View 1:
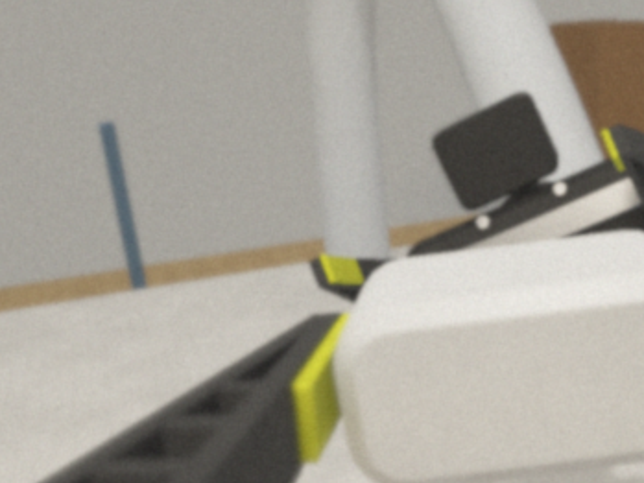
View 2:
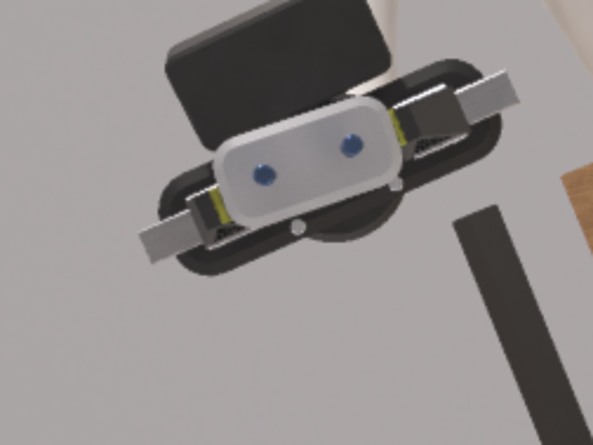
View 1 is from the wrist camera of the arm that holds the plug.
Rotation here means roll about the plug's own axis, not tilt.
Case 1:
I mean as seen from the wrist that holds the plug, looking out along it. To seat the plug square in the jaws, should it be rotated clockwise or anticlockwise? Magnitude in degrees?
clockwise, 5 deg

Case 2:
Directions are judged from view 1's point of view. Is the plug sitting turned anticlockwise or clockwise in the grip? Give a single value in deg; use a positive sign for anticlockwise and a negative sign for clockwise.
5

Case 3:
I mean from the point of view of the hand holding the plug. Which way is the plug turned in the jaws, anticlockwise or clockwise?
anticlockwise

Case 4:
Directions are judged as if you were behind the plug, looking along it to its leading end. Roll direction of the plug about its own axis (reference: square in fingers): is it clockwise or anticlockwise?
anticlockwise
